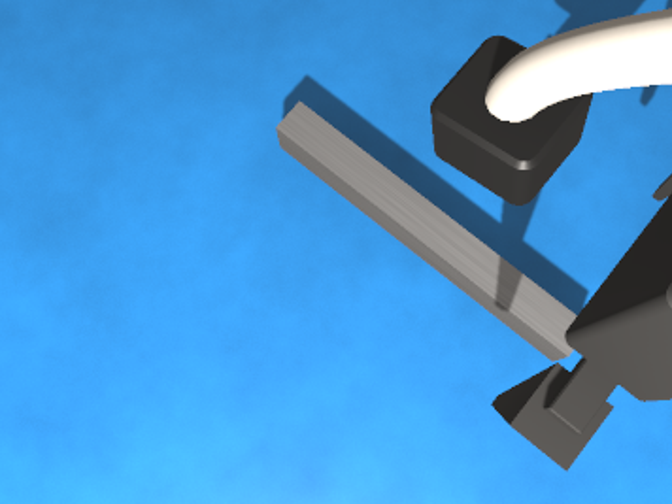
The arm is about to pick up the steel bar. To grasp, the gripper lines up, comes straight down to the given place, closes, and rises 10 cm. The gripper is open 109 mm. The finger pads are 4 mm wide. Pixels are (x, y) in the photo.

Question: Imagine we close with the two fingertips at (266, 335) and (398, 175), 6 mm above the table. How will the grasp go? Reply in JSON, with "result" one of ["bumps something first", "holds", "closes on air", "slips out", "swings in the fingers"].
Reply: {"result": "swings in the fingers"}
